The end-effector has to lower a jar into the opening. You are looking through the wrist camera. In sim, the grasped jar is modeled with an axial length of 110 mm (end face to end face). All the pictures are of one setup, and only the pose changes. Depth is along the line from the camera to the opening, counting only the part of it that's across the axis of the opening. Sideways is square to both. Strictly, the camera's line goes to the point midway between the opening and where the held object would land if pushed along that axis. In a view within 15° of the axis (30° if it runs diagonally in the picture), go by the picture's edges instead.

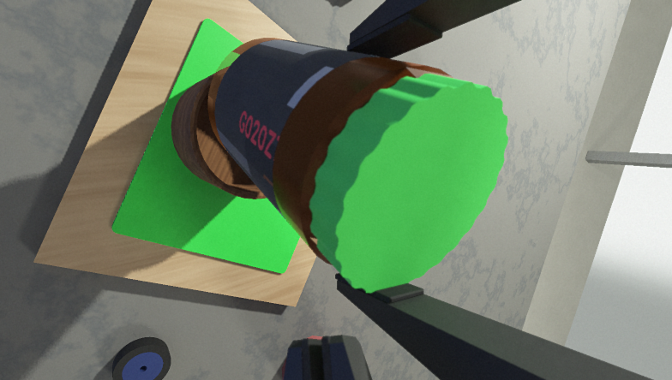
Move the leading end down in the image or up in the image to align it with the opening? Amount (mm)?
14.0 mm down

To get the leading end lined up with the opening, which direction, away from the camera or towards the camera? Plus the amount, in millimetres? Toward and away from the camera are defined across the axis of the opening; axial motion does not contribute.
3.8 mm towards

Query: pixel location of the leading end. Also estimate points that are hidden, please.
(270, 107)

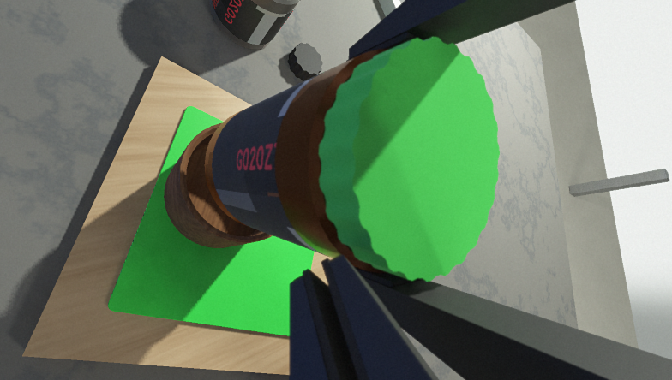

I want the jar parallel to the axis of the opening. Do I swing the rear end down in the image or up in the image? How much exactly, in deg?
14.9° up

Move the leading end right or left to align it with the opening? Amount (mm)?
3.0 mm left

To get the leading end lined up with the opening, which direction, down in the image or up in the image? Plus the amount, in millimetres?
2.5 mm down

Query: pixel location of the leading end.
(264, 169)

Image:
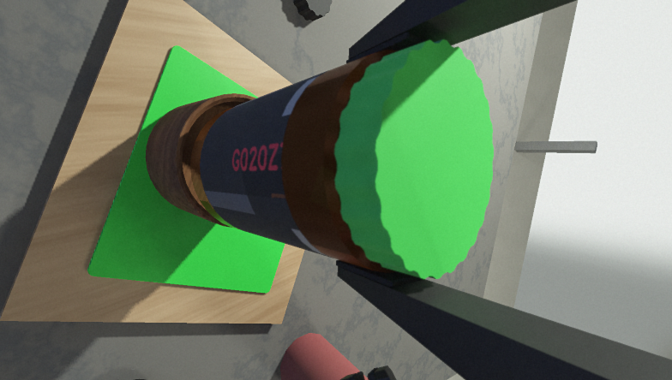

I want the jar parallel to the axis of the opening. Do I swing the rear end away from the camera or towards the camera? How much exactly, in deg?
2.9° away

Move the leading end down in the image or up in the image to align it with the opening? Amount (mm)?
3.3 mm up

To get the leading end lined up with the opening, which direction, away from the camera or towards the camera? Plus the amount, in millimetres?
0.8 mm away

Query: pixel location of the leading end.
(251, 169)

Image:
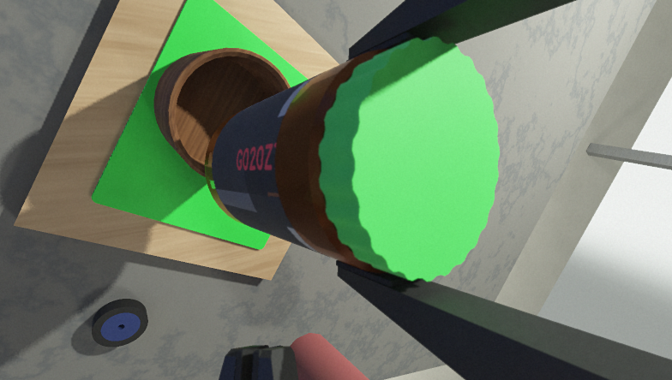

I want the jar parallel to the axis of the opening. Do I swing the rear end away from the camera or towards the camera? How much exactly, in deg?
5.8° away

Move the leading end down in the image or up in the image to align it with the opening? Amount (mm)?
17.6 mm up

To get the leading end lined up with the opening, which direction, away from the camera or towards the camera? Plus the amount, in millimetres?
16.8 mm towards

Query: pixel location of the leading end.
(264, 169)

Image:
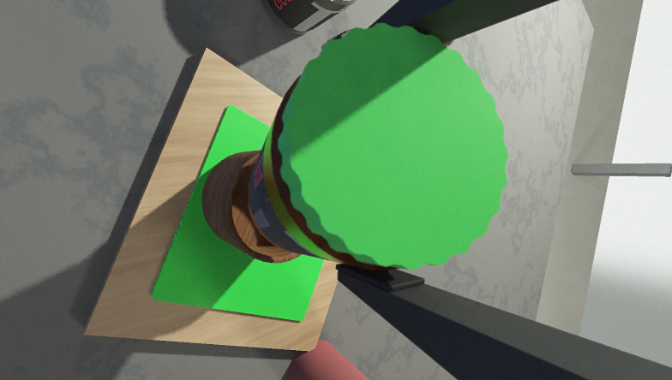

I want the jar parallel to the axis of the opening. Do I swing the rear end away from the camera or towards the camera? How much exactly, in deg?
20.6° away

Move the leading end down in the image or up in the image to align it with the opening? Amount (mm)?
7.5 mm down

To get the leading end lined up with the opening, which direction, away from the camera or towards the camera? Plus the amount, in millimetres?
0.7 mm towards

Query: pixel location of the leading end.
(303, 197)

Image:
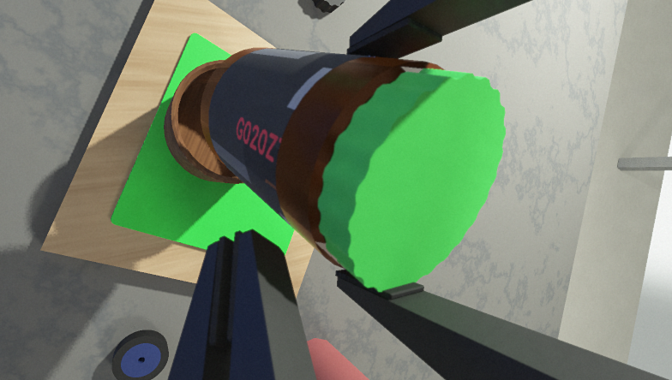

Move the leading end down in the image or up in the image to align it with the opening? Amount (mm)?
2.5 mm up

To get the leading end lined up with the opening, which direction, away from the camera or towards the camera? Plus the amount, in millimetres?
3.6 mm towards

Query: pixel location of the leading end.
(262, 116)

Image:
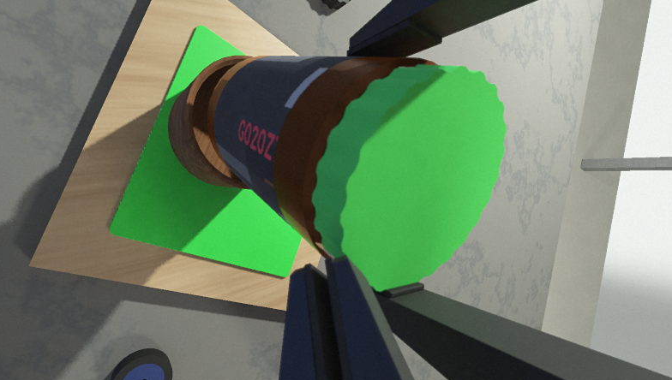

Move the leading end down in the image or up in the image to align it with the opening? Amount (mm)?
1.1 mm up

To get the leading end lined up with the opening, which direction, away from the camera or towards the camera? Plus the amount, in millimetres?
2.4 mm towards

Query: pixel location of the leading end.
(268, 122)

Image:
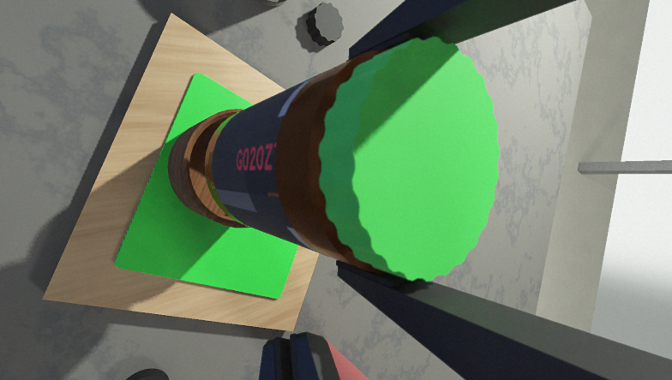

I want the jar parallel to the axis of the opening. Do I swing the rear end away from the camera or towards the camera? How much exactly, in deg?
0.0°

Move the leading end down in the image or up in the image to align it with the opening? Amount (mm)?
0.0 mm

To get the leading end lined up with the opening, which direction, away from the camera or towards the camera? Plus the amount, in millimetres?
0.0 mm

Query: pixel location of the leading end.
(264, 169)
